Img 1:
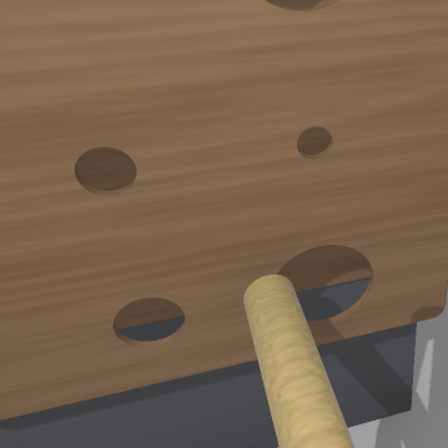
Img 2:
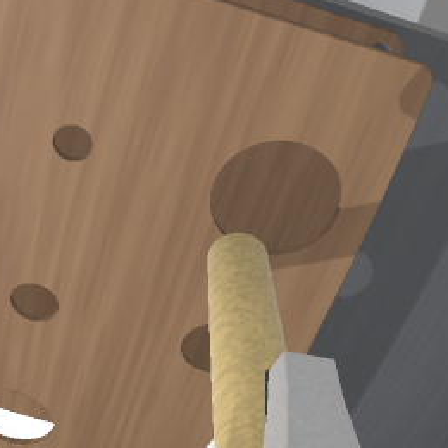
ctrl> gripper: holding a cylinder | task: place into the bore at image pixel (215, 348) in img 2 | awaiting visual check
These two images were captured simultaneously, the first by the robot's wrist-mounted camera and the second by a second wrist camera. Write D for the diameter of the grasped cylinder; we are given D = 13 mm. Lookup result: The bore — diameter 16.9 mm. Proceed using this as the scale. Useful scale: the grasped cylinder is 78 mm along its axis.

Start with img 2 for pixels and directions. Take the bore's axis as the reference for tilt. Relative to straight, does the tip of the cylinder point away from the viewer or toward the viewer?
away
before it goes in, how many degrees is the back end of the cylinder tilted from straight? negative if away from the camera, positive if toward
+5.3°
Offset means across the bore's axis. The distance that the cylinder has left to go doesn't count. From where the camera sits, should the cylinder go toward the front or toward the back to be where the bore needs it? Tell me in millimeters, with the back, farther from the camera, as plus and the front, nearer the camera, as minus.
+29.4 mm
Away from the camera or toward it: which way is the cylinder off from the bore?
toward
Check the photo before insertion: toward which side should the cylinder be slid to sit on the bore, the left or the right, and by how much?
The left, 6.5 mm
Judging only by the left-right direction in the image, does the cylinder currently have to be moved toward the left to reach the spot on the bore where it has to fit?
Yes
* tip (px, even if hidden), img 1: x=267, y=291
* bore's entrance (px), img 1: x=150, y=323
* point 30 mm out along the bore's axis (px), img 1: x=138, y=433
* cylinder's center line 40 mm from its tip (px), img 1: x=309, y=425
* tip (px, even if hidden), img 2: x=237, y=255
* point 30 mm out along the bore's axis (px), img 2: x=221, y=440
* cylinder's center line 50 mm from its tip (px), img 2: x=254, y=406
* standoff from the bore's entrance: 1.8 mm
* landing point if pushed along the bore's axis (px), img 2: x=236, y=251
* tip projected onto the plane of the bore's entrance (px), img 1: x=267, y=286
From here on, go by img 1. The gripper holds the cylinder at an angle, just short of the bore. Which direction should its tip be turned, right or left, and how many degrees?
Right, 4.7 degrees
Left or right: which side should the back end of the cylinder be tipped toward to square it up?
Left
